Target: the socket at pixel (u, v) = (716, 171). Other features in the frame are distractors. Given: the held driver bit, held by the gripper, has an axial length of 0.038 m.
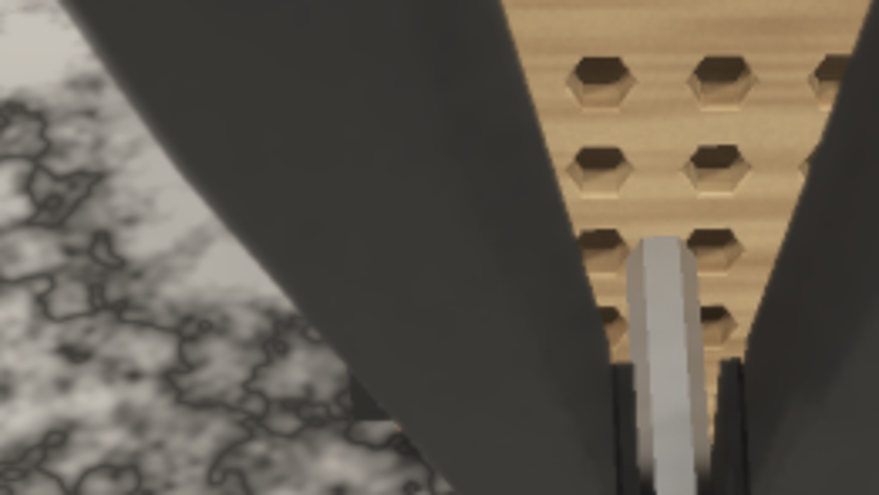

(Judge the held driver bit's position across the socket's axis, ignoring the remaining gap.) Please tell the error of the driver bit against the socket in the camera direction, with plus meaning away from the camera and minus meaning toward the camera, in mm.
-6.2 mm
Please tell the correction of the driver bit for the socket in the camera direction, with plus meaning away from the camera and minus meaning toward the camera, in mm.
+6.2 mm
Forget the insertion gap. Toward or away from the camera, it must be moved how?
Away from the camera
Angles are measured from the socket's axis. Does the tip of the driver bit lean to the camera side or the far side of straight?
It leans to the camera side, by 2°.
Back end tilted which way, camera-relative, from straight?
Away from the camera.
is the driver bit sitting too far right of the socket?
no
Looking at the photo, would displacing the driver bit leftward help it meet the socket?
No
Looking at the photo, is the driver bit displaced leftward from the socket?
Yes
